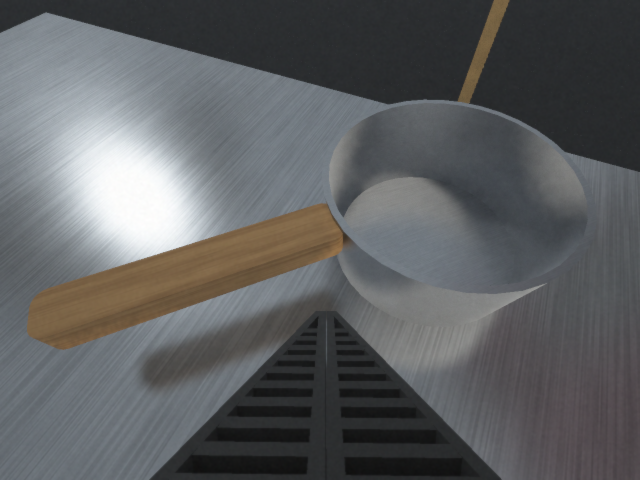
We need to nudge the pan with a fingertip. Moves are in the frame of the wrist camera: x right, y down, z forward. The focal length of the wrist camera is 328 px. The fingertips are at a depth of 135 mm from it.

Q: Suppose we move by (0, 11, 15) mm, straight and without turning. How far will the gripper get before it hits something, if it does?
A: All the way

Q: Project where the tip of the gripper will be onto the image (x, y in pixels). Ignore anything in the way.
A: (326, 340)
